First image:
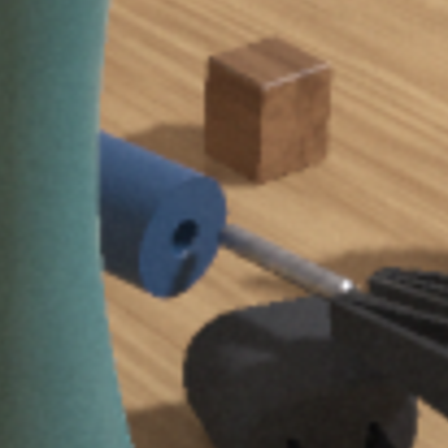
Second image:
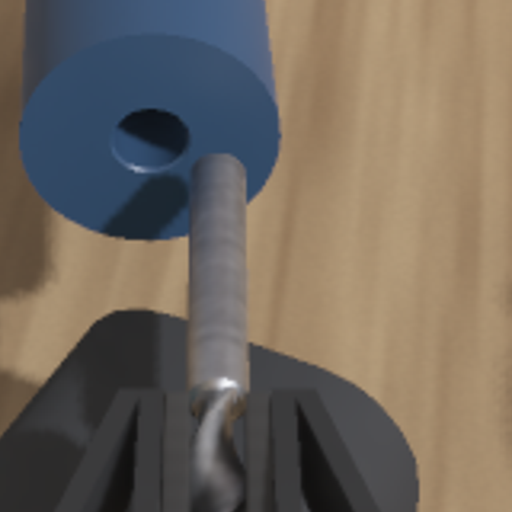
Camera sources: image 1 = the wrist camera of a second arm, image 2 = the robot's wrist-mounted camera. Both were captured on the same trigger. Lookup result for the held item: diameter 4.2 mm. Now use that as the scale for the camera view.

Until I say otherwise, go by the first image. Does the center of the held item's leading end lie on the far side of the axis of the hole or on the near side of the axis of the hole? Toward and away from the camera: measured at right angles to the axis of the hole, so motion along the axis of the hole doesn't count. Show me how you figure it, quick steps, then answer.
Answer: The first image: leading end at [225, 234], hole at [184, 238]
The second image: leading end at [217, 171], hole at [150, 140]
Let g be the gap along the axis, d the offset away from the first image's camera, and s the offset downward in the first image
s ≈ -3.1 mm
In the first image it looks 5.5 mm out along the axis: 0.82 g + 0.57 d = 5.5
In the second image it looks 5.0 mm across the axis (right is positive): 0.78 d - 0.63 s = 5.0
Solving: g = 4.0 mm, d = 3.9 mm
Answer: far side
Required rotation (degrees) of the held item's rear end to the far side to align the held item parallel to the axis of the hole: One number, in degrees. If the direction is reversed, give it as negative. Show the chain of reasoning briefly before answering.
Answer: If it were straight, the held item would be seen about 57° from end-on
It's seen about 55° from end-on
Its rear end leans 57 - 55 = 2° to the near side, so its leading end points to the far side
Answer: 2
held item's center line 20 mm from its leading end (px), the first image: [324, 284]
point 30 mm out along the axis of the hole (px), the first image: [339, 309]
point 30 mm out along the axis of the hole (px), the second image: [161, 423]
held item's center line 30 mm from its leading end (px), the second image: [217, 467]
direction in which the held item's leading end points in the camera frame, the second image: [0.00, -0.57, 0.82]
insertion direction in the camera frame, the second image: [-0.05, -0.56, 0.83]
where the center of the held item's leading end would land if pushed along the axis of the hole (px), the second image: [215, 138]
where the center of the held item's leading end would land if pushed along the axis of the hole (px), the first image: [205, 225]
